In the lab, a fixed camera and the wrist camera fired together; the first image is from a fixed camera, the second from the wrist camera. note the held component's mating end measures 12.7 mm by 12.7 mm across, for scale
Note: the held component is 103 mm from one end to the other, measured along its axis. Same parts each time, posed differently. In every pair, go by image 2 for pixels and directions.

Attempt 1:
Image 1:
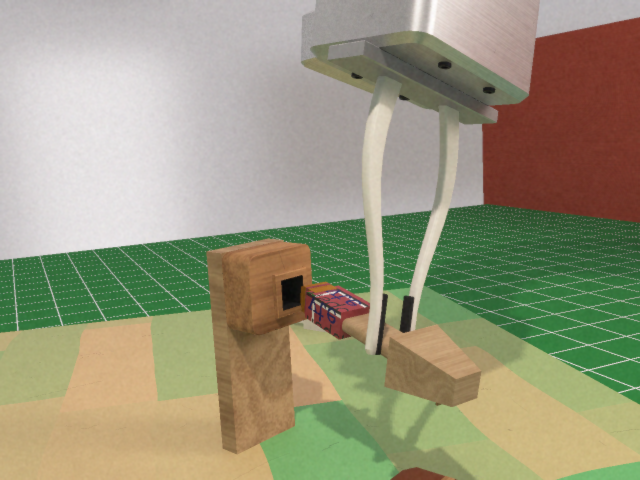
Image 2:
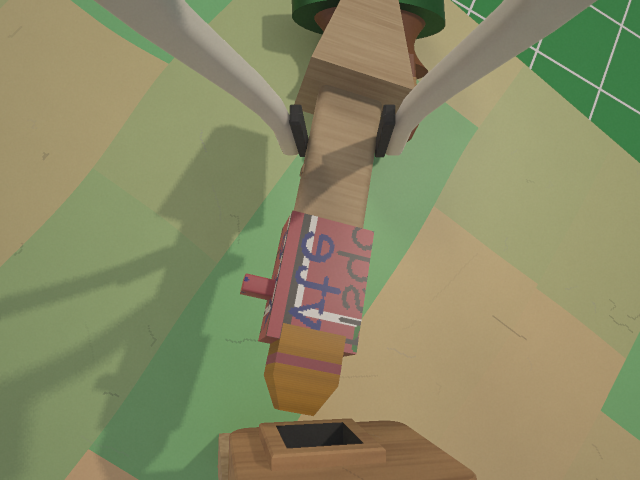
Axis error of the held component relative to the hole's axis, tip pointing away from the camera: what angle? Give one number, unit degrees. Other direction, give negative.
-13
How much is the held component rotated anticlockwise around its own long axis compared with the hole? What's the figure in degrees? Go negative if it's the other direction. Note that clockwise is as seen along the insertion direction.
0
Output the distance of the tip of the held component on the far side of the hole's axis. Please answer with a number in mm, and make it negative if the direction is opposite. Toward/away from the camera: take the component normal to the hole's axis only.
-0.7
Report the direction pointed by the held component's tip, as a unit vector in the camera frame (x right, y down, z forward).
[-0.17, 0.93, -0.33]

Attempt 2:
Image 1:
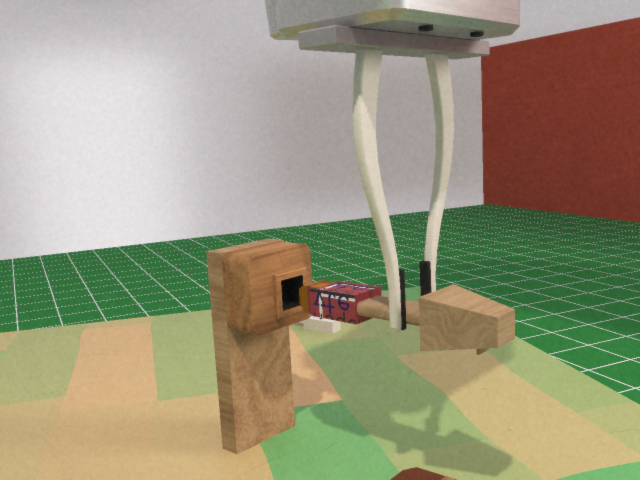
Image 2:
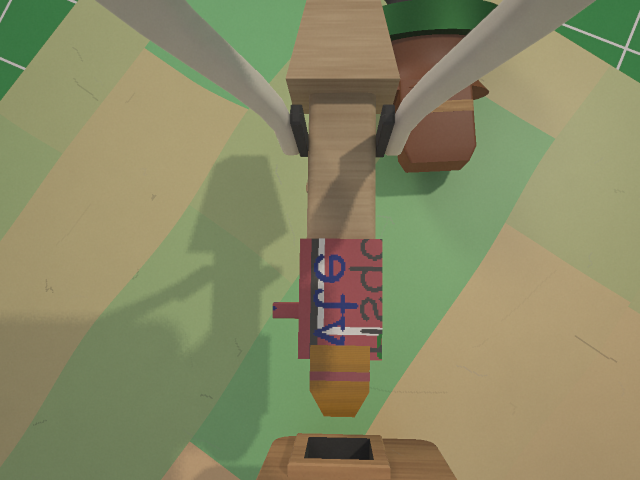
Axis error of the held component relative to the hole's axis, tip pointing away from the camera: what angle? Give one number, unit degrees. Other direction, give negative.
0
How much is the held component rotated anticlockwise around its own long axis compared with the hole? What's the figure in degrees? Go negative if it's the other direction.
0
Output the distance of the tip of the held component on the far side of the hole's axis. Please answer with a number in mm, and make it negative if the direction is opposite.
0.0
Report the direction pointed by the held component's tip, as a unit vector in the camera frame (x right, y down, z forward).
[-0.01, 0.99, -0.11]

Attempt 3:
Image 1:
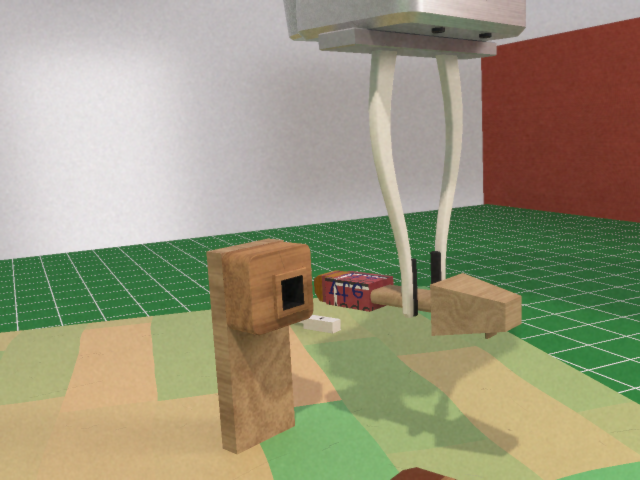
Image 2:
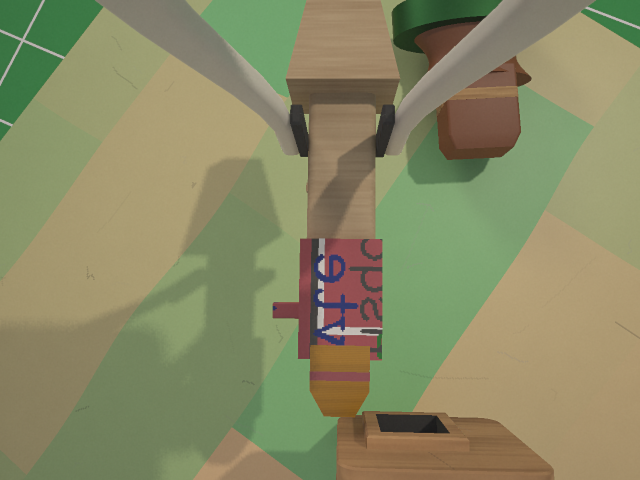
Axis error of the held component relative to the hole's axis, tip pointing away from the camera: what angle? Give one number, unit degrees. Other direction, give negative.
0
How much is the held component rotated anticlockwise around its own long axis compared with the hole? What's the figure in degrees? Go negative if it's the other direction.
0
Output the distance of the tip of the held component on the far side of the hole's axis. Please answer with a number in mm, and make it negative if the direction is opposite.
-2.1
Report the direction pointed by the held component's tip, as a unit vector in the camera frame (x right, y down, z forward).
[-0.01, 0.99, -0.11]

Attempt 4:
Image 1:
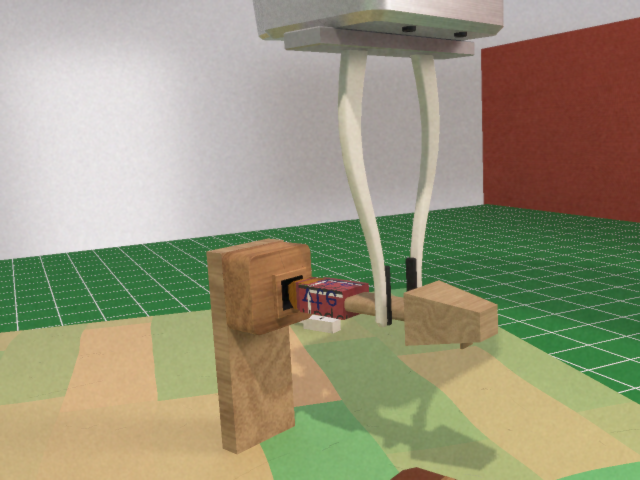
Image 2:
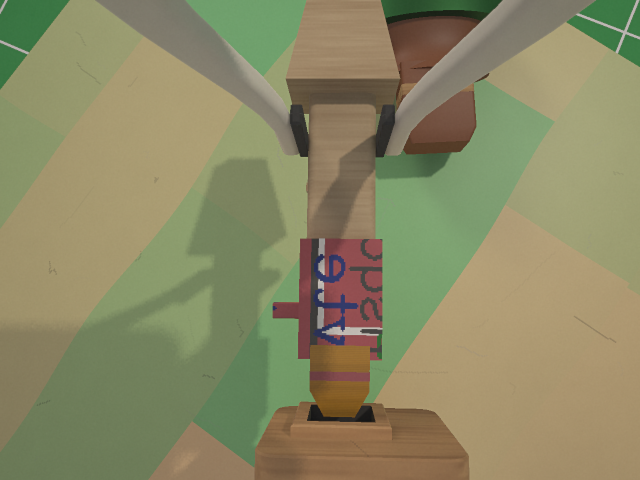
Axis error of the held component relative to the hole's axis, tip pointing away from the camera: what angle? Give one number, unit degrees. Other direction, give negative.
0
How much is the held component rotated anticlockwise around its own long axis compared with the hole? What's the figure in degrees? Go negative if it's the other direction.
0
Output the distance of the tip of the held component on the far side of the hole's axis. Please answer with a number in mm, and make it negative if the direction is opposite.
-0.7
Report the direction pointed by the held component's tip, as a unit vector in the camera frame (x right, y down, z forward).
[-0.01, 0.99, -0.11]
